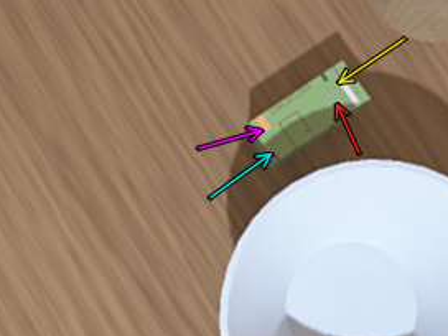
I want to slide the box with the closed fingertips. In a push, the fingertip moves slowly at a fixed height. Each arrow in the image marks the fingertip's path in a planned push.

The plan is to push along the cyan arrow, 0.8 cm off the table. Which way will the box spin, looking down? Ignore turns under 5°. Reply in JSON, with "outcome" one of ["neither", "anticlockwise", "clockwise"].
{"outcome": "neither"}
